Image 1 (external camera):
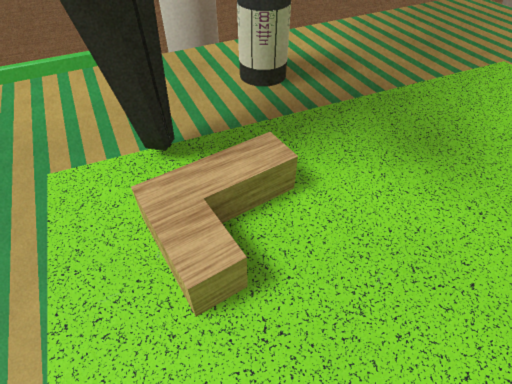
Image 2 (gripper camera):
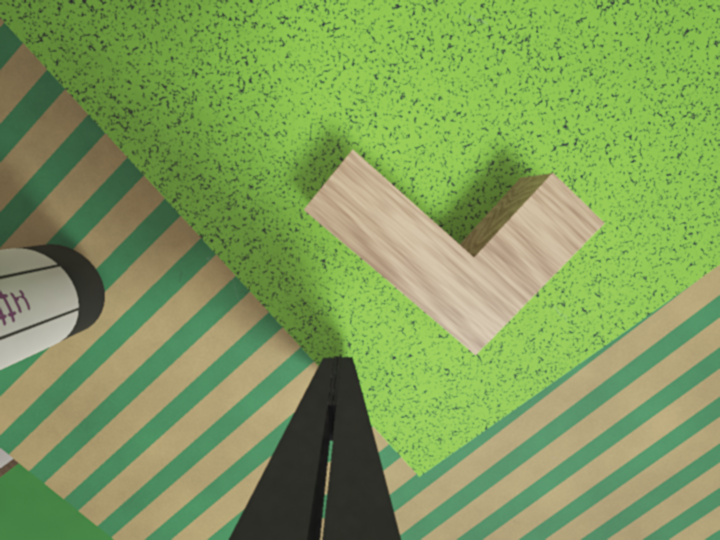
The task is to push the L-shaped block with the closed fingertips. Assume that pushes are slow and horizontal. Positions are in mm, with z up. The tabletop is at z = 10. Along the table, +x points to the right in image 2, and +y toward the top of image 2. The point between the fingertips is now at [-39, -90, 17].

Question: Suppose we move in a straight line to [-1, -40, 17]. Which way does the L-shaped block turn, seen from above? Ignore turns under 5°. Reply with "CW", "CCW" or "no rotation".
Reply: no rotation

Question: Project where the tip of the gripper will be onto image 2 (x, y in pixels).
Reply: [431, 257]
